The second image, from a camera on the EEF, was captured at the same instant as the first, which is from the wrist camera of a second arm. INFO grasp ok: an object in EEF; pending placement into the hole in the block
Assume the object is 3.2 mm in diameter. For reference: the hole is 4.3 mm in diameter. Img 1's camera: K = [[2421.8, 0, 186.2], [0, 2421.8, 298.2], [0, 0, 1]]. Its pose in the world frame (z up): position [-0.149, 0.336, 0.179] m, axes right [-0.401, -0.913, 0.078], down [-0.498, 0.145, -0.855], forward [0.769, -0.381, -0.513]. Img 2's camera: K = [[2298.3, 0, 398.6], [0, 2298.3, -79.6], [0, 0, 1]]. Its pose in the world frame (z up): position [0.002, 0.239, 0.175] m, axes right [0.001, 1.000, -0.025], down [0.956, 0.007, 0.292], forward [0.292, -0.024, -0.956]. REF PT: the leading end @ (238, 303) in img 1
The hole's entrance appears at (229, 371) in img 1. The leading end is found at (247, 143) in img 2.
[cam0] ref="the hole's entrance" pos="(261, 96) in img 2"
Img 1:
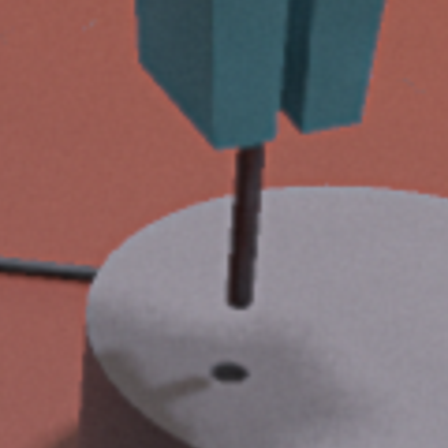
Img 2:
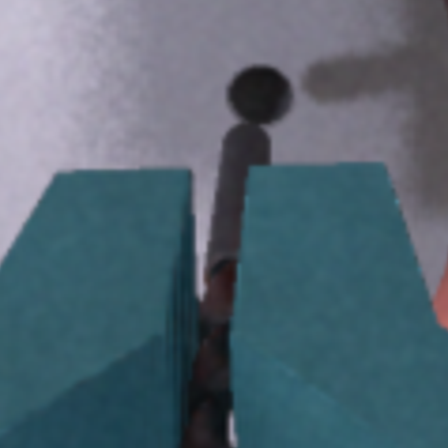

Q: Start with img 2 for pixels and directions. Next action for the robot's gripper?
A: Swing the object's rear end 2° left and 3° farther from the camera, pivoting on its leading end. Then push it straight in.
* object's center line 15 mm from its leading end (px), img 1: (247, 191)
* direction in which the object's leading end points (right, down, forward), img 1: [-0.05, 0.82, 0.57]
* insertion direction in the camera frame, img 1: [-0.08, 0.85, 0.51]
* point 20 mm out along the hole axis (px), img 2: (233, 219)
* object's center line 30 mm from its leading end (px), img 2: (223, 344)
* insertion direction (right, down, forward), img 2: [0.02, -0.29, 0.96]
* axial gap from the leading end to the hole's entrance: 9 mm
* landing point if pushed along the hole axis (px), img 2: (259, 90)
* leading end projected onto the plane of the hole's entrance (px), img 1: (231, 374)

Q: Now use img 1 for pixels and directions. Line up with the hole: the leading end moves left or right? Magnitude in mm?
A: 0 mm
